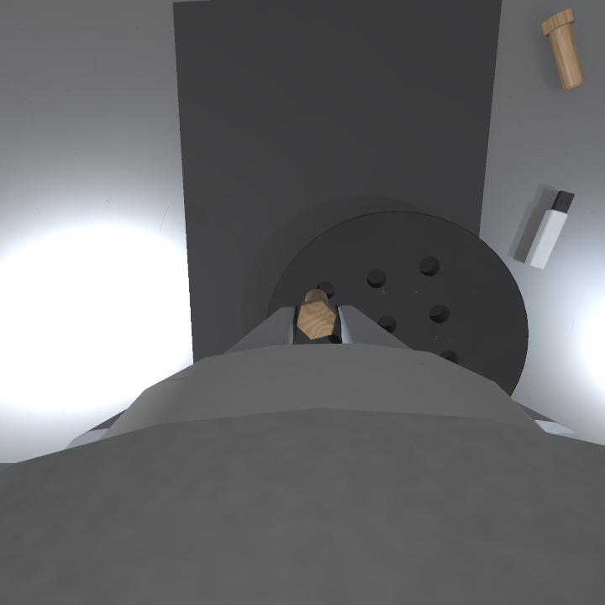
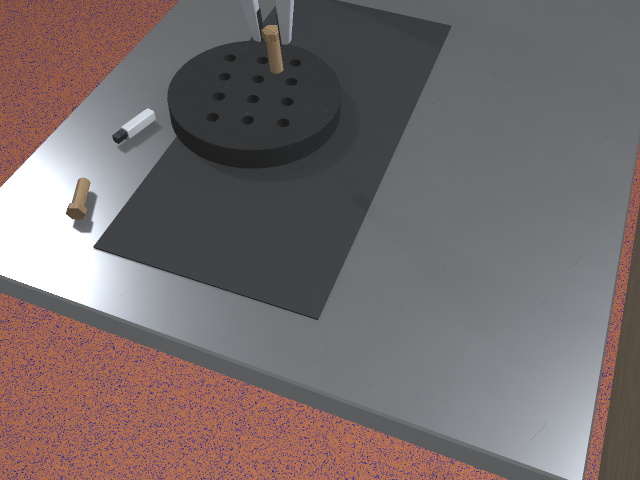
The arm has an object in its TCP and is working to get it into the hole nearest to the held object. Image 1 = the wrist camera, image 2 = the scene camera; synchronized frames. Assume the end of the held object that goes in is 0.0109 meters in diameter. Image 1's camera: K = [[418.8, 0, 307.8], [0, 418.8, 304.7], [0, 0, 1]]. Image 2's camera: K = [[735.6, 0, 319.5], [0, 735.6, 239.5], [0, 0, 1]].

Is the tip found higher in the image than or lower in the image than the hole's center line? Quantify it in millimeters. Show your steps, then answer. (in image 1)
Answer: Tip at (316, 299), hole at (325, 290)
Gap along the axis ≈ 63.4 mm
Pushed straight in, it lands at (327, 278)
Its miss has a component of 11.6 px toward the top of the picture
Scale that way ≈ 1.53 px/mm
Offset = 11.6 / 1.53 = 7.6 mm
Answer: 7.6 mm higher
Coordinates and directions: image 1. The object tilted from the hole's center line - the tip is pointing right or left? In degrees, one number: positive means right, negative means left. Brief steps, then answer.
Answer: Tip at (316, 299)
30 mm back along its center line: (316, 314)
If it were straight, that would be at (308, 313)
The difference has a component of 8.0 px right
At about 2.33 px/mm, that's 8.0 / 2.33 = 3.4 mm
Its rear end leans asin(3.4 / 30) = 7° that way, so its tip points left
Answer: -7
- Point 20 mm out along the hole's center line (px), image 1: (322, 296)
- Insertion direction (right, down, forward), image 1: [0.13, -0.22, 0.97]
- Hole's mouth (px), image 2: (283, 122)
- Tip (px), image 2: (277, 71)
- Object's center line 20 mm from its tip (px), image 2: (274, 50)
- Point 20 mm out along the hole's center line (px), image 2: (282, 105)
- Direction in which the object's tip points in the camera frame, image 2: [0.09, 0.68, 0.73]
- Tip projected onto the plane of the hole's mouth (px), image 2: (279, 127)
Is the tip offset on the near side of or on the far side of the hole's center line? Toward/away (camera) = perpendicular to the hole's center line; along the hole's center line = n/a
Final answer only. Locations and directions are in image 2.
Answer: Near side
